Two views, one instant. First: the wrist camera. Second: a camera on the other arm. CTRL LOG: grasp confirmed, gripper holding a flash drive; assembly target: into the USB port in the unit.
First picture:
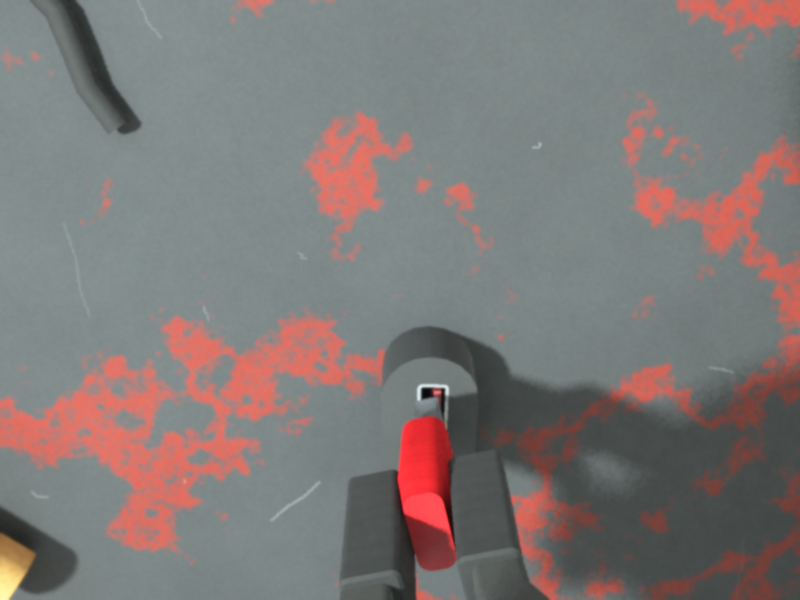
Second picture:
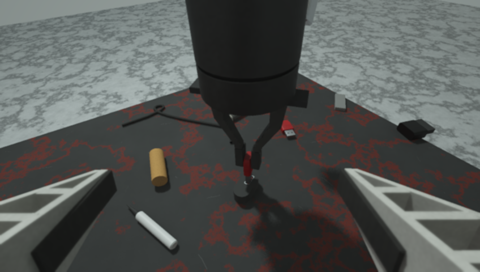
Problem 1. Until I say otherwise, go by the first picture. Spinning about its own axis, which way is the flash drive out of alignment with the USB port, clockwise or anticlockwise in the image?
It's out anticlockwise.

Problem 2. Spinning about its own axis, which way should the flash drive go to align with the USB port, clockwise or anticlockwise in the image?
It should go clockwise.

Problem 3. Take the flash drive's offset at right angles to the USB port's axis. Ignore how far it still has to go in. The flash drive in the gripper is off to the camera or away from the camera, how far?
Away from the camera, 1.0 mm.

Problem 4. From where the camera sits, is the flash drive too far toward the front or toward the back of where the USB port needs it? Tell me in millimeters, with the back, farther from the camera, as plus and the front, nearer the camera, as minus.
+1.0 mm

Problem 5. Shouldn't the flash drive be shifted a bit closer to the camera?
Yes

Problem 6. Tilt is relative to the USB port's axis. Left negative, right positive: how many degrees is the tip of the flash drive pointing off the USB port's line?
2.5°

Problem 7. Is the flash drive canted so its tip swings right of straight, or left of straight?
Right

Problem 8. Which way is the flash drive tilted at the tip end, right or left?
Right

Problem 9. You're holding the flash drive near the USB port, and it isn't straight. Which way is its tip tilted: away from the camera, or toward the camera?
away

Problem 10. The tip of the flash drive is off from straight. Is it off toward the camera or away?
away

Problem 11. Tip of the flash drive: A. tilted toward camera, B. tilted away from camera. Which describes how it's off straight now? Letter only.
B
